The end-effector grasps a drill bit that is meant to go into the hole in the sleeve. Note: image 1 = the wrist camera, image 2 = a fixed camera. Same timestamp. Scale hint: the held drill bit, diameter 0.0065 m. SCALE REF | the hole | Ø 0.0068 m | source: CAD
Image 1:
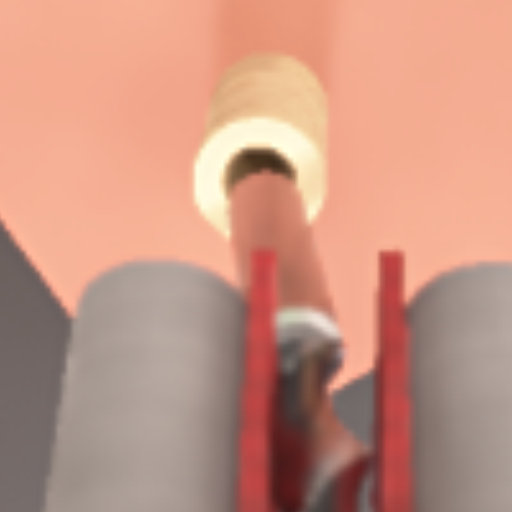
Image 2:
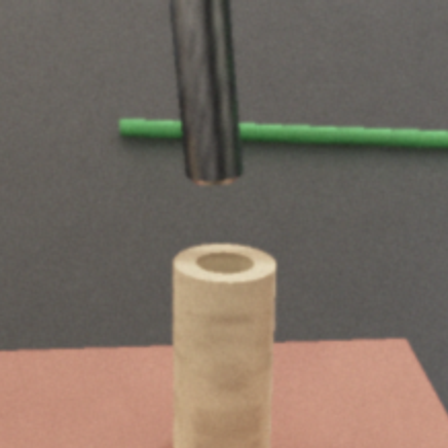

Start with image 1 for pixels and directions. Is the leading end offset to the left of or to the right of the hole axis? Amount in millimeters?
Right, 0.7 mm

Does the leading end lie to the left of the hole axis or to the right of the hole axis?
Right

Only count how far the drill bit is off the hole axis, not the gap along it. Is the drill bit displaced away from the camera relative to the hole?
No

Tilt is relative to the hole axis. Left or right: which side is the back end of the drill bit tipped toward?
Right

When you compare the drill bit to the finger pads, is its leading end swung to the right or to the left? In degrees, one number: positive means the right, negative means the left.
-6
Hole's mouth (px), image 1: [259, 182]
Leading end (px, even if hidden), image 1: [265, 207]
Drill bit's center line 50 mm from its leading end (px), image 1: [326, 488]
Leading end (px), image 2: [215, 178]
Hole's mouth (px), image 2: [225, 262]
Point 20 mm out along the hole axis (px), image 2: [227, 93]
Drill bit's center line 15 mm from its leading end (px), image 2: [203, 45]
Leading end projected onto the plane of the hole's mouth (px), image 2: [214, 264]
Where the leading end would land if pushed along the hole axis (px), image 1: [269, 170]
